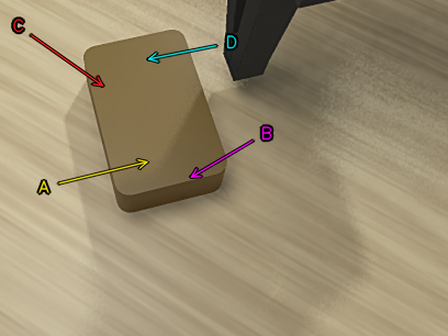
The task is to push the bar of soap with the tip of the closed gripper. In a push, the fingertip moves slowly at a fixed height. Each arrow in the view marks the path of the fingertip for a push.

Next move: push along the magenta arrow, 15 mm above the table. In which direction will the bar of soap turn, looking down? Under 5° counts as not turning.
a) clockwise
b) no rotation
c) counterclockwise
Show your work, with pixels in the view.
The push goes from (252, 140) to (191, 176).
In the view, it goes mostly left.
The center of mass is at (152, 117).
The push's line passes below the center of mass.
Pushing left, below the center of mass, turns it clockwise.
Answer: a
